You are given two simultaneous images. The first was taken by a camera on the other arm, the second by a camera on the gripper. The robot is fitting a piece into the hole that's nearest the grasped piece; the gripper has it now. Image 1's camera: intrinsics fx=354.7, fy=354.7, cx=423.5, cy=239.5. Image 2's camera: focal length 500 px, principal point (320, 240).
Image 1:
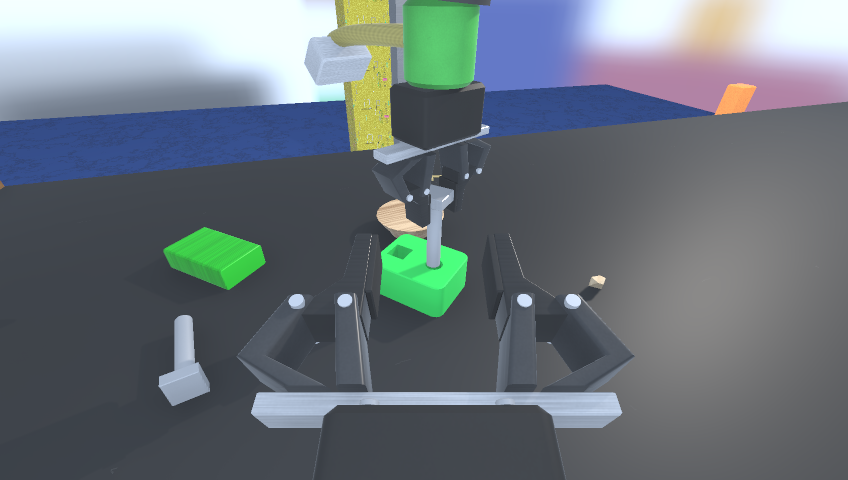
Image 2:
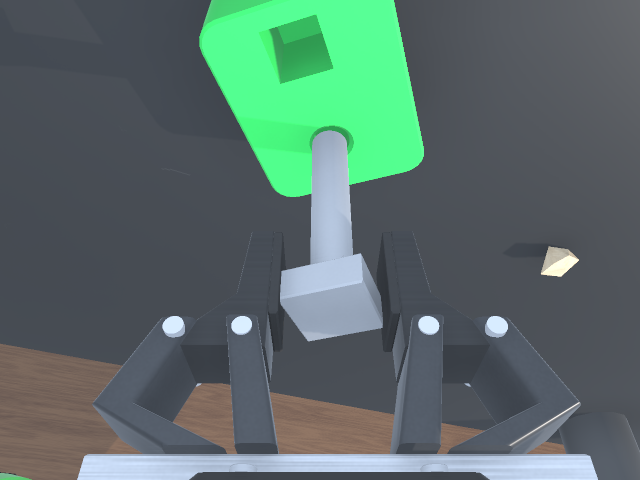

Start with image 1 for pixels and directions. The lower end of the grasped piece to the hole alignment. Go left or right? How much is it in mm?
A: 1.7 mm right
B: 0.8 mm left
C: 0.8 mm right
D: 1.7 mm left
C
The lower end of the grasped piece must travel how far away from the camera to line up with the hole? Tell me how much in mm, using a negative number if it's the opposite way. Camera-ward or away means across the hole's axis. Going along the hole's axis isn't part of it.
0.3
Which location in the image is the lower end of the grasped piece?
(433, 264)
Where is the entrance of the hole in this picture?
(434, 264)
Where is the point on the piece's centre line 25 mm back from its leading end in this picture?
(433, 240)
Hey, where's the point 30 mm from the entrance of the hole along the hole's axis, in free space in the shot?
(435, 235)
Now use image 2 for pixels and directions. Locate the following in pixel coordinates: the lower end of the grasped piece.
(329, 142)
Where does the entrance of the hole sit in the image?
(331, 143)
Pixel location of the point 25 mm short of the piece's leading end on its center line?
(330, 192)
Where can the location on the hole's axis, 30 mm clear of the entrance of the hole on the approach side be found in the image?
(333, 204)
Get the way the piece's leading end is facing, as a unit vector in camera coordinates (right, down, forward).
[0.00, -0.75, 0.66]
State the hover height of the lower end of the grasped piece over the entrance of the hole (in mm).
0.1
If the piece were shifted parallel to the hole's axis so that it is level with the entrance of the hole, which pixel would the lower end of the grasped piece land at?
(329, 142)
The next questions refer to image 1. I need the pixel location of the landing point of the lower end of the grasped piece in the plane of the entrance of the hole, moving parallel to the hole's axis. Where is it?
(433, 264)
